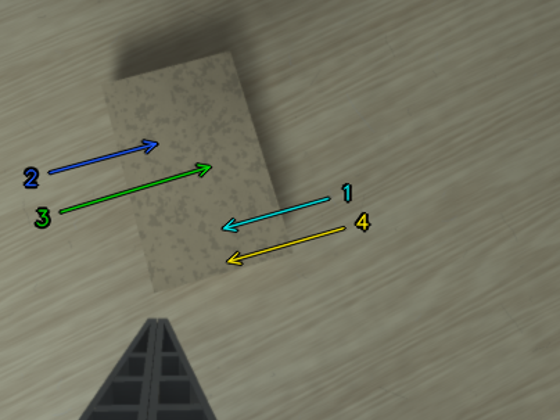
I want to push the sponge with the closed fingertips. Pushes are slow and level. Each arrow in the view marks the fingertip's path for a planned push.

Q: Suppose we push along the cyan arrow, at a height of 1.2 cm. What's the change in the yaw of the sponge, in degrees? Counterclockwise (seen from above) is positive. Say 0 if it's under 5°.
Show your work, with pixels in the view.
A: The push goes from [328, 198] to [224, 228].
In the view, it goes mostly left.
The center of mass is at [193, 169].
The push's line passes below the center of mass.
Pushing left, below the center of mass, turns it clockwise.
Answer: -26
